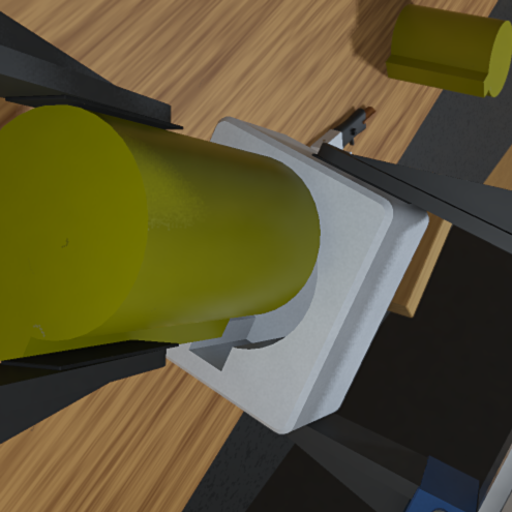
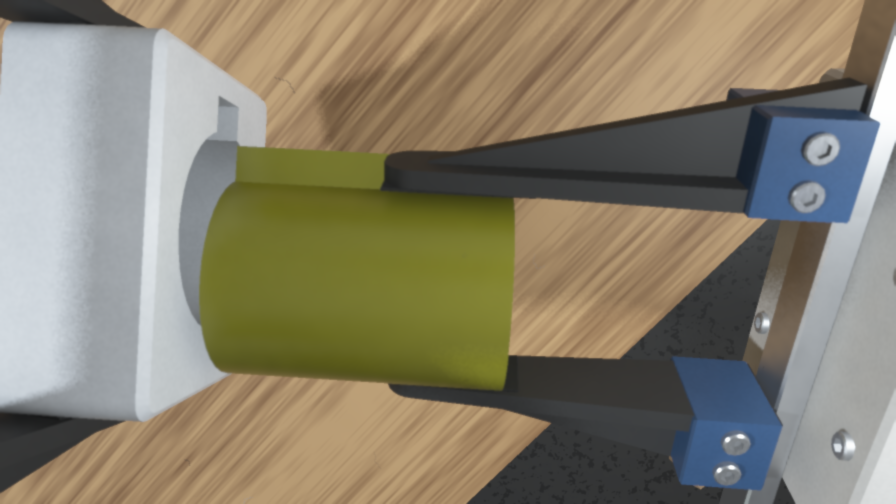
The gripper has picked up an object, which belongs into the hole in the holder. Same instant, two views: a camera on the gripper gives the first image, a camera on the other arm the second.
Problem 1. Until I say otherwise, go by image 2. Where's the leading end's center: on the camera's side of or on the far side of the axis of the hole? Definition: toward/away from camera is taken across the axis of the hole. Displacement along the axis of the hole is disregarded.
Far side

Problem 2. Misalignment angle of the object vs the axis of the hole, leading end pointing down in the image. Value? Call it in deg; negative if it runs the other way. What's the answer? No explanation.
0

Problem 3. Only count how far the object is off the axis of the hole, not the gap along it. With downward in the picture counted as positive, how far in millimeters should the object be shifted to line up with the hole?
-9 mm

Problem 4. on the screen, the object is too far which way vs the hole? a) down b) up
a

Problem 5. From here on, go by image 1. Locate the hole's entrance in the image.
(245, 268)

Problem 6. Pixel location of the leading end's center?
(248, 234)

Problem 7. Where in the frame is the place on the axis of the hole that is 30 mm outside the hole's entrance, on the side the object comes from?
(157, 270)

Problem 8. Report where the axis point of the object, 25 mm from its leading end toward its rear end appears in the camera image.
(175, 230)

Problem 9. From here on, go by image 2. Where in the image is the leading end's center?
(238, 276)

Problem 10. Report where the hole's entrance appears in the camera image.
(222, 231)

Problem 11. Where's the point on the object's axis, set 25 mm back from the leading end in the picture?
(361, 283)

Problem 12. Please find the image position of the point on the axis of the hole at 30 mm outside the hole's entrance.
(370, 240)

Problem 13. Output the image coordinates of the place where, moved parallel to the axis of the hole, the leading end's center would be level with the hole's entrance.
(222, 275)

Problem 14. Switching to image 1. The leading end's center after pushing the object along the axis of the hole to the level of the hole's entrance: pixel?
(256, 235)

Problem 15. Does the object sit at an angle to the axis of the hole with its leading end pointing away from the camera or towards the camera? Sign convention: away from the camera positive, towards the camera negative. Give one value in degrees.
0
